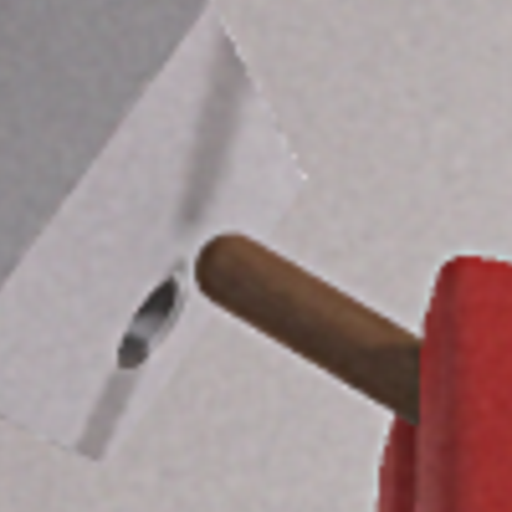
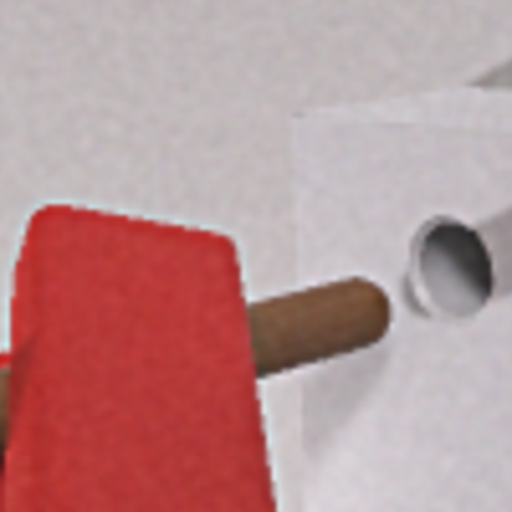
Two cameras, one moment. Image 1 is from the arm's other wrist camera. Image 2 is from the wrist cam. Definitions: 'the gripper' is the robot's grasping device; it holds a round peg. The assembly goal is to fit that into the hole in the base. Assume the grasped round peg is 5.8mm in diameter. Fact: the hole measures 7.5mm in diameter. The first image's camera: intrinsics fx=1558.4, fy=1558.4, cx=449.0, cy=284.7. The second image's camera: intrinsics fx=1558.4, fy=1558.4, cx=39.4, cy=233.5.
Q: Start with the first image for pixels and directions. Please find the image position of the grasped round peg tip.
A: (202, 252)
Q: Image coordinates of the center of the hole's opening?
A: (154, 322)
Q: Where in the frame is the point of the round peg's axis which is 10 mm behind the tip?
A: (309, 316)
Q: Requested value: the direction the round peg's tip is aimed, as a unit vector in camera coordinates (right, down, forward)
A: [-0.84, -0.49, 0.23]
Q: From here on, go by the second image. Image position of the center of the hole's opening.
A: (449, 271)
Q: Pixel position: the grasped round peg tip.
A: (381, 306)
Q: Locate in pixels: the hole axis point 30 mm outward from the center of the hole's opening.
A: (135, 344)
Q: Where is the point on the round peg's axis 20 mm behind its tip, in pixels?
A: (181, 361)
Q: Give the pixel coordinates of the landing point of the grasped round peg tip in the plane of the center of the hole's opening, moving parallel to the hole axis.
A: (392, 303)
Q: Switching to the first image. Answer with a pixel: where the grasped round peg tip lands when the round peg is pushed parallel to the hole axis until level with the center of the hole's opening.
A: (189, 244)
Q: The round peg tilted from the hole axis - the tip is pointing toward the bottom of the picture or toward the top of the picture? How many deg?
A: down, 1°
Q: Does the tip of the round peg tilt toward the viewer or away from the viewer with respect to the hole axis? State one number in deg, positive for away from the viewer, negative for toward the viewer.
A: 2
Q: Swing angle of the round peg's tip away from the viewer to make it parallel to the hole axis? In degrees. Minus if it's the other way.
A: -2
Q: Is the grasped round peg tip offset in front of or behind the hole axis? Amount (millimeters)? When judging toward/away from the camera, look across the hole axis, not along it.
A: in front, 3 mm
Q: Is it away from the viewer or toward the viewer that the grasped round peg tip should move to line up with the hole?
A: away
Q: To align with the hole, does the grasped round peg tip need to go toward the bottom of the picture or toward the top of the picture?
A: down
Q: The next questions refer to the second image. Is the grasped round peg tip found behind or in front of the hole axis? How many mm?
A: behind, 7 mm
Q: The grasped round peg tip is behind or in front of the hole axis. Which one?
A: behind
